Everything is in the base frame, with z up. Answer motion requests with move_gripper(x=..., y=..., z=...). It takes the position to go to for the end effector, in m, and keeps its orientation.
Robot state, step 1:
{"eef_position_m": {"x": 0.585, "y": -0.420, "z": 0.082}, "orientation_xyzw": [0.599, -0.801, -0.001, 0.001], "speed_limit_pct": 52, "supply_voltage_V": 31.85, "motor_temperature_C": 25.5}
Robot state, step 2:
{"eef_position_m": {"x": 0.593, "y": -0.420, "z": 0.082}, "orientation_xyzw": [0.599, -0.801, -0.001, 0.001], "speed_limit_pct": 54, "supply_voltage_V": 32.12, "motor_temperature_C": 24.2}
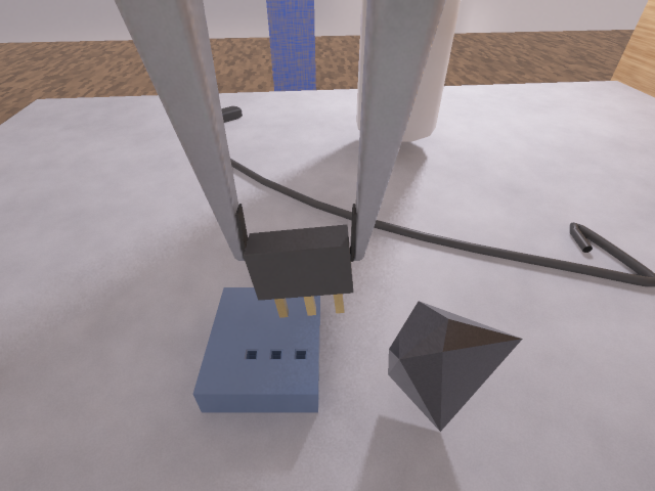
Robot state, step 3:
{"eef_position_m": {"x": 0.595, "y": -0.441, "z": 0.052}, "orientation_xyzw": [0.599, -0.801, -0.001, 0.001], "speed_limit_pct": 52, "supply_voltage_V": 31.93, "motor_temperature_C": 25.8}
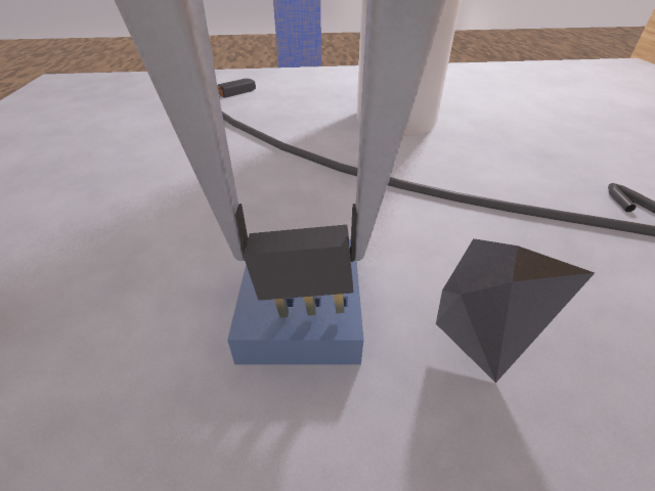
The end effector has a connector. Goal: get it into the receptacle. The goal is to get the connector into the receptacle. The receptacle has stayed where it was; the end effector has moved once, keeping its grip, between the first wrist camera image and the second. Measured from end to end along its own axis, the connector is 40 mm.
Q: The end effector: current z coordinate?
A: 0.052

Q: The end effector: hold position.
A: move_gripper(x=0.595, y=-0.441, z=0.052)

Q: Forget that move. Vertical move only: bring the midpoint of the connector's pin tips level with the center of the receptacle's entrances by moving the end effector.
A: move_gripper(x=0.595, y=-0.441, z=0.049)

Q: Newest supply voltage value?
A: 31.93 V
